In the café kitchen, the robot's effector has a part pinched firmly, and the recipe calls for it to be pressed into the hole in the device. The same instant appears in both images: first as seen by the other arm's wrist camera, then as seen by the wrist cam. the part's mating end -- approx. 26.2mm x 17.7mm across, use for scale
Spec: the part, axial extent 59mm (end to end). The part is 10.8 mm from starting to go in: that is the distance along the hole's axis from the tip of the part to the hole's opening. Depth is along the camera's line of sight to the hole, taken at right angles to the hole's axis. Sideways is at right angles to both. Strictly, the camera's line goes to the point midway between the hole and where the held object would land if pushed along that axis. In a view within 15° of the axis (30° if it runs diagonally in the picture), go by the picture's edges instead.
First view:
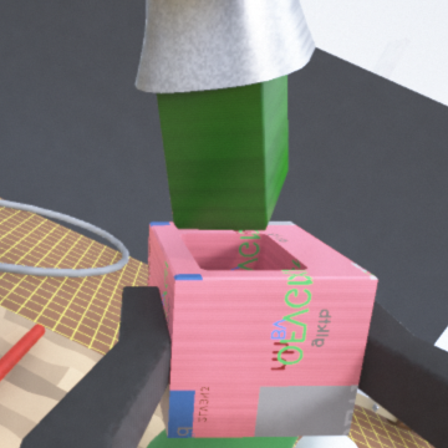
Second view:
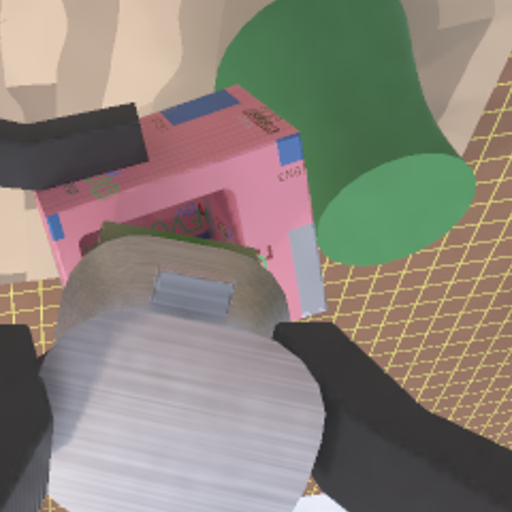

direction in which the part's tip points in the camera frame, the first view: [0.19, 0.82, 0.53]

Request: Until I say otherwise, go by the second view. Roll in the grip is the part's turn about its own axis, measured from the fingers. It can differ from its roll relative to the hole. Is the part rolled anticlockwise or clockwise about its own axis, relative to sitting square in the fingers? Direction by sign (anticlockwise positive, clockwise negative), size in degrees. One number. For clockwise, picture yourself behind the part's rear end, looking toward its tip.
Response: -7

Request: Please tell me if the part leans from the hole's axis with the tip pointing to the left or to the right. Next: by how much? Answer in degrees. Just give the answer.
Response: 9° right

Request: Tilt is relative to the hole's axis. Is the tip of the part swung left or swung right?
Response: It's swung right.
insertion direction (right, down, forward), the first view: [0.00, 0.94, 0.35]
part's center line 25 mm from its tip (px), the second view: (167, 331)
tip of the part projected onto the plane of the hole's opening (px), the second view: (152, 255)
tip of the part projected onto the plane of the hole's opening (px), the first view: (229, 252)

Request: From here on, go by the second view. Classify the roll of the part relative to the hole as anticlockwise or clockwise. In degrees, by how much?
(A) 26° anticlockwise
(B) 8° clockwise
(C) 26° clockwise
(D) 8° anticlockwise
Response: C
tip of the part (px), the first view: (233, 201)
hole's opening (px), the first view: (237, 249)
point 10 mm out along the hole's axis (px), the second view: (180, 284)
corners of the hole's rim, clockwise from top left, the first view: (178, 233), (265, 233), (311, 270), (201, 270)
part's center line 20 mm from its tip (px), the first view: (227, 102)
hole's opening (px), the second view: (166, 261)
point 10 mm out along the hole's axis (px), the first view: (241, 203)

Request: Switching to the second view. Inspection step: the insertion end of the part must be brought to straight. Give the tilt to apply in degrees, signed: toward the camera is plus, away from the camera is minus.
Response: 14°

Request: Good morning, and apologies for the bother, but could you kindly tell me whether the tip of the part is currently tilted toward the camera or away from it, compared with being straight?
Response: Away
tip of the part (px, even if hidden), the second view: (167, 280)

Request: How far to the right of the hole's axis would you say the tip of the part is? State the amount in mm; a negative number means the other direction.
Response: -2

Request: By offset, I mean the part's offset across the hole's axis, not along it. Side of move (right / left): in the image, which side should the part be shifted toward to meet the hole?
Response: Right

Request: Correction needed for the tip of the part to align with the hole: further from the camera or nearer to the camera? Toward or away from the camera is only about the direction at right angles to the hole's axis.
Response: further

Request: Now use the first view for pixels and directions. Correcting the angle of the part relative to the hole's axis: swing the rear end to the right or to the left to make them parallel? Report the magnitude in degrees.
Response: 8° right

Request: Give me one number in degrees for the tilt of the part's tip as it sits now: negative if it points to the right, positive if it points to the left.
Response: -8°
